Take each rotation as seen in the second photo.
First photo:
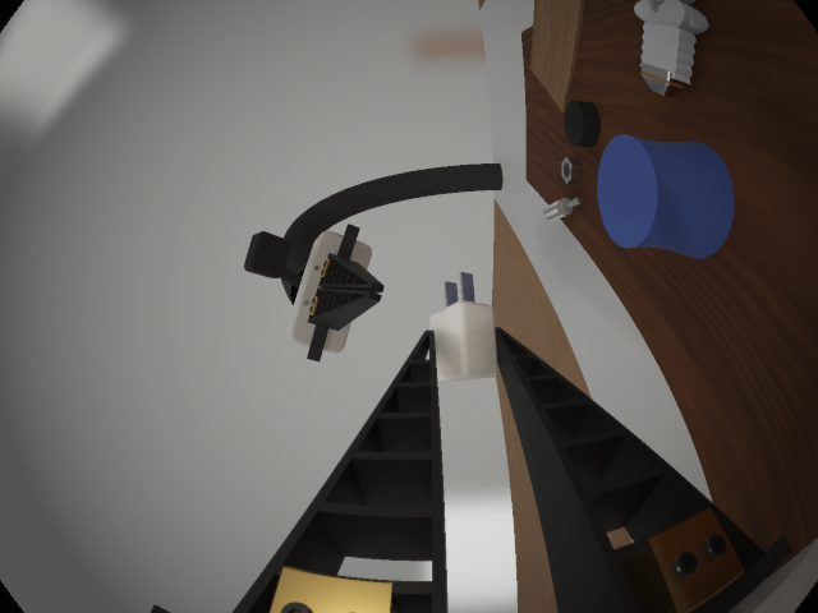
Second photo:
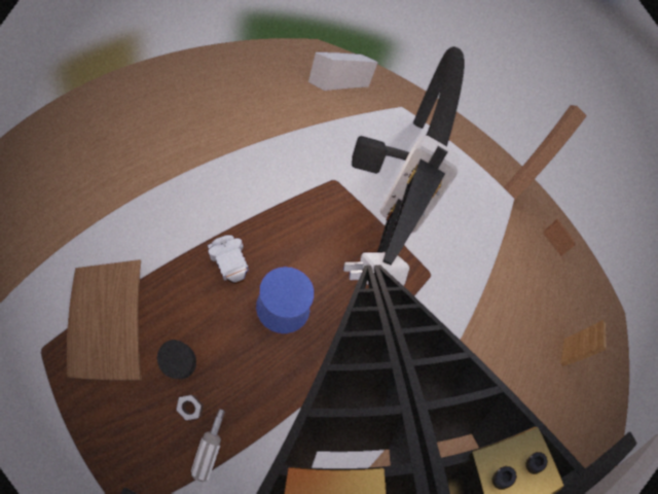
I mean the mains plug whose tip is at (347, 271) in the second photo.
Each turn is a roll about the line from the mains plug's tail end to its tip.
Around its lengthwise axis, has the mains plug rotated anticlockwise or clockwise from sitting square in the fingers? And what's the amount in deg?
anticlockwise, 30 deg
